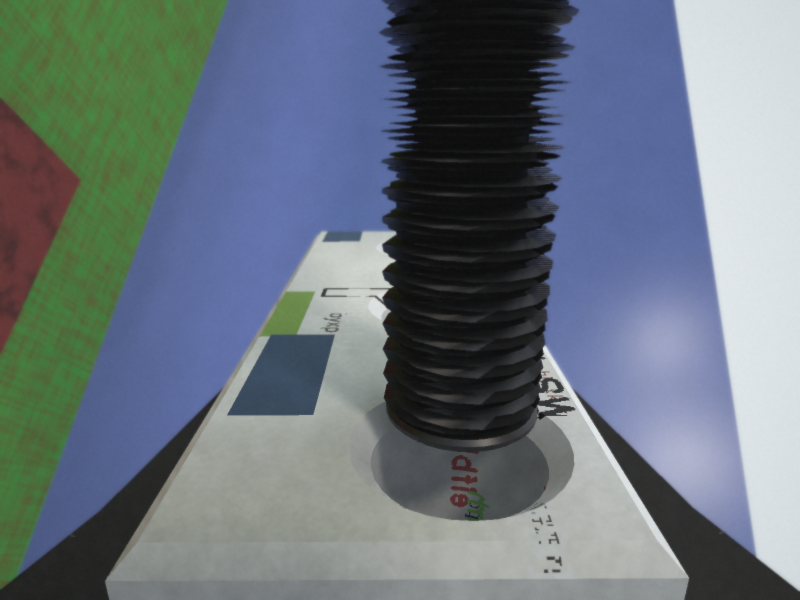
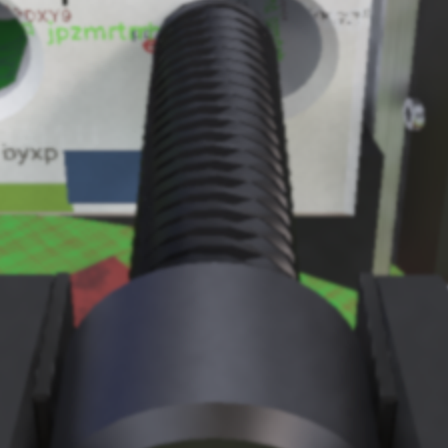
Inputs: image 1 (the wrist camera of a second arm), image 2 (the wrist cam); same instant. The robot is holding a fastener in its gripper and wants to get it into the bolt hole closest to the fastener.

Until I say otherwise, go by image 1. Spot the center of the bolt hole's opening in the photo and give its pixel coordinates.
[459, 442]
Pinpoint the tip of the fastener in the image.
[460, 410]
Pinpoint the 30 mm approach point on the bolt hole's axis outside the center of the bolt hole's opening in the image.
[473, 102]
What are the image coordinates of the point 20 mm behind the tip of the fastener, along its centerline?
[468, 217]
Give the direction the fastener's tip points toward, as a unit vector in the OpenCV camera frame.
[0.00, 0.94, 0.34]
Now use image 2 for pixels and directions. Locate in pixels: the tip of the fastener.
[214, 51]
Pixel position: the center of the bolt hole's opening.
[257, 55]
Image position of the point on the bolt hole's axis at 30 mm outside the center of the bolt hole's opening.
[266, 193]
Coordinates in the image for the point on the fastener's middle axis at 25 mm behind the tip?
[214, 162]
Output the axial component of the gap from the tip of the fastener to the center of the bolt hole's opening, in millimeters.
0.2
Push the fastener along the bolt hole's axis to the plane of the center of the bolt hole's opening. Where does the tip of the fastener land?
[214, 50]
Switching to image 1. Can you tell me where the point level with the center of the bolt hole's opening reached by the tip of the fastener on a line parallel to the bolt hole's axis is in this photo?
[460, 411]
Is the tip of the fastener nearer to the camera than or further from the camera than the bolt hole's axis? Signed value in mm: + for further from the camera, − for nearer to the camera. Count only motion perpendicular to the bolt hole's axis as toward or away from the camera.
5.5
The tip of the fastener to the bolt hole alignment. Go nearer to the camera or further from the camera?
Nearer
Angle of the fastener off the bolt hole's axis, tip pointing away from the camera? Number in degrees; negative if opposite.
0.0
